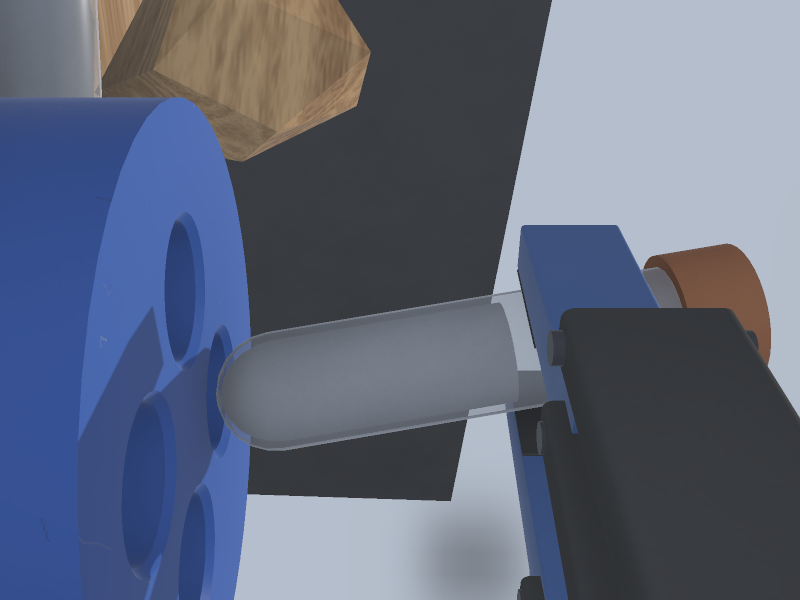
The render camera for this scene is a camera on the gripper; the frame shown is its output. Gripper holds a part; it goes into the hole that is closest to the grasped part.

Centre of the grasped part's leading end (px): (219, 400)
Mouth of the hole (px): (221, 391)
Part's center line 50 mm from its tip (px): (479, 356)
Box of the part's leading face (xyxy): [216, 388, 222, 412]
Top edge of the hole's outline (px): (223, 332)
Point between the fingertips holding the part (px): (558, 322)
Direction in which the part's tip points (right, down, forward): [-0.99, 0.16, -0.03]
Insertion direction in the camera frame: [-1.00, 0.00, 0.00]
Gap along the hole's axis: 1.4 mm
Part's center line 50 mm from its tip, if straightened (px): (484, 400)
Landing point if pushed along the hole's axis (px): (211, 400)
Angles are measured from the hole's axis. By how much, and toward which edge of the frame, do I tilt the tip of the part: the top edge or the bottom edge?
10° toward the top edge
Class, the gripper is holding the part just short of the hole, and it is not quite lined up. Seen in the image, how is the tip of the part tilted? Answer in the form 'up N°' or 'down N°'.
down 10°
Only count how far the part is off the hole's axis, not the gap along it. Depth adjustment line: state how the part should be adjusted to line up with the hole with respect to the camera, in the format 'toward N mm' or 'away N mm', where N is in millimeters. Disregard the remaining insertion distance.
away 9.0 mm
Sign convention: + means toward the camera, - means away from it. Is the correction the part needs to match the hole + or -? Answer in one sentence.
The correction is -.
